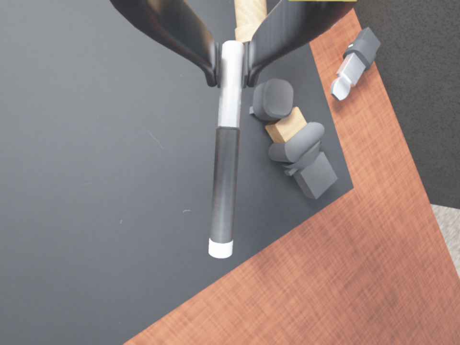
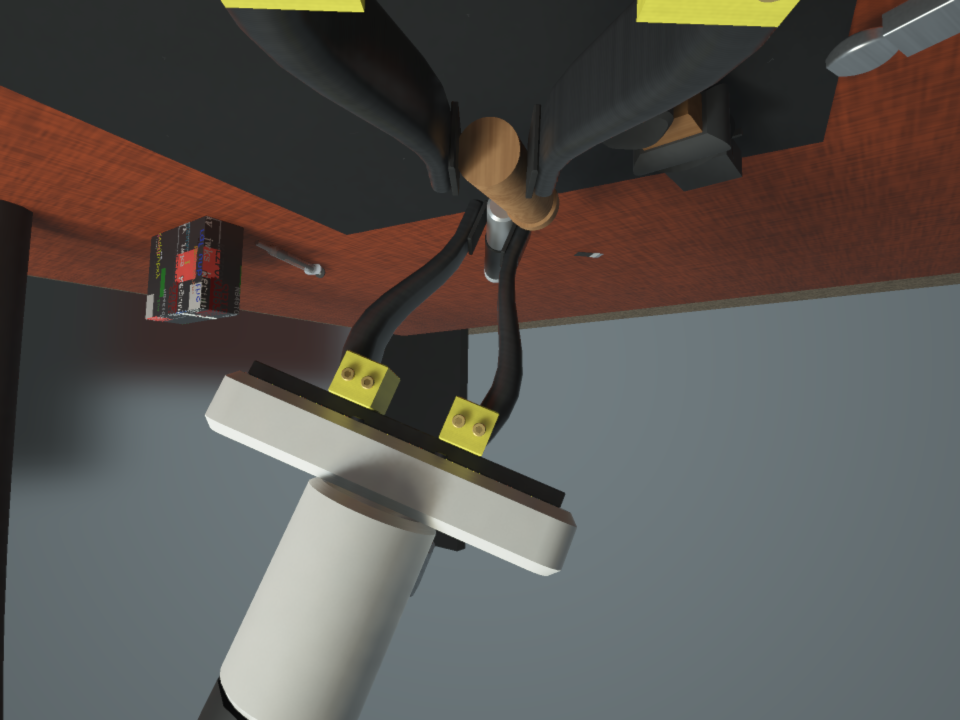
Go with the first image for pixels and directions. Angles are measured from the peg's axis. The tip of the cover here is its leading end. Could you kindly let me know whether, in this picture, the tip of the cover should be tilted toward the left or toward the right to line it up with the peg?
The tip should be tilted toward the left.

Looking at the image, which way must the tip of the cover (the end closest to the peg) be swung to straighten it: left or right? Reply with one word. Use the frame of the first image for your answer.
left

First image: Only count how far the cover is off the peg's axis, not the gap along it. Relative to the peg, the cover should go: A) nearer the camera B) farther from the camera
A

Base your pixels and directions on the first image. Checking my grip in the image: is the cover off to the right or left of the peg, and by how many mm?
Right, 11.2 mm

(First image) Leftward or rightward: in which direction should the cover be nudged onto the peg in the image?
Leftward

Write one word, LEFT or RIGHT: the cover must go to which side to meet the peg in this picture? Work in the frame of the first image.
LEFT

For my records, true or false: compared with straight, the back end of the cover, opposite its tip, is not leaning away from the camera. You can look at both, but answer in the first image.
True
